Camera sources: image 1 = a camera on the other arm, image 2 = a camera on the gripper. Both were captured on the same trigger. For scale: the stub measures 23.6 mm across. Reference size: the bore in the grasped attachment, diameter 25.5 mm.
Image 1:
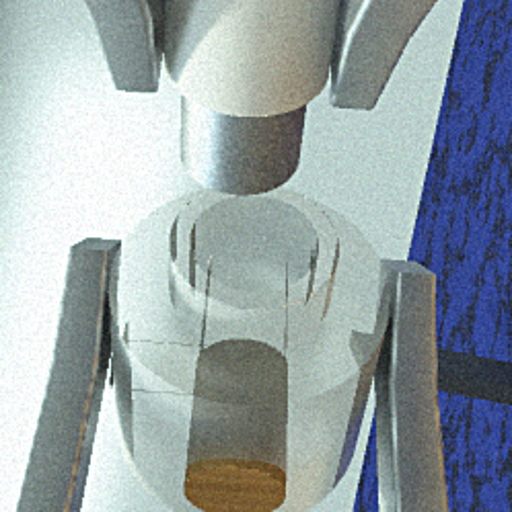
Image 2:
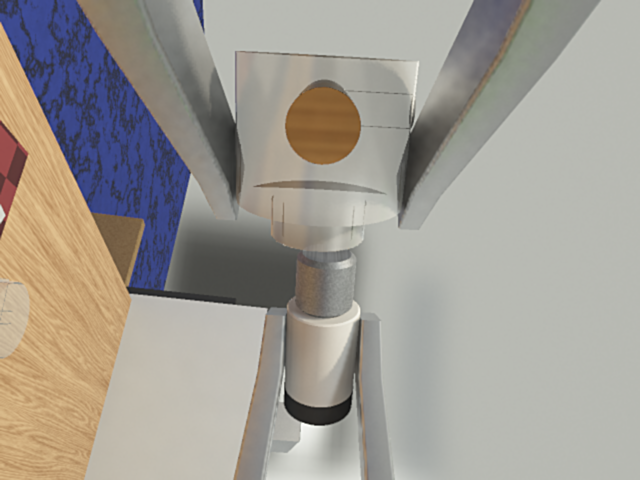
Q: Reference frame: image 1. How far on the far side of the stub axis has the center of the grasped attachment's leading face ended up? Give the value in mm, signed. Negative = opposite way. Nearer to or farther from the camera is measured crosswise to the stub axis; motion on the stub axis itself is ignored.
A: -11.0
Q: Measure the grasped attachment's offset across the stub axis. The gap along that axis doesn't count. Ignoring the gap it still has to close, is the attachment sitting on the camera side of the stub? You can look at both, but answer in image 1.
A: Yes
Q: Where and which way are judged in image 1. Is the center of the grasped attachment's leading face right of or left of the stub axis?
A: right
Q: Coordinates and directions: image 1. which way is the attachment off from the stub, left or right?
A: right
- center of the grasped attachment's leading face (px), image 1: x=254, y=241
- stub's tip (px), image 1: x=239, y=159
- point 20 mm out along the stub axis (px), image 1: x=234, y=228
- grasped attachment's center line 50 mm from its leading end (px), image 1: x=240, y=385
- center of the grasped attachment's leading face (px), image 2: x=317, y=234
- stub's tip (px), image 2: x=327, y=252
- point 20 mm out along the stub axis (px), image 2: x=330, y=204
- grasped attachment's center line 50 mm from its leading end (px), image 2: x=325, y=91
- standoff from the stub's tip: 11.3 mm
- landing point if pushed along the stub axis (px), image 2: x=315, y=263
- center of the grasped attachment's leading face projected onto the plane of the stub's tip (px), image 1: x=258, y=201
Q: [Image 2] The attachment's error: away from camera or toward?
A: Toward the camera.
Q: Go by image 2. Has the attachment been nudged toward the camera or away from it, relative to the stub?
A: Toward it
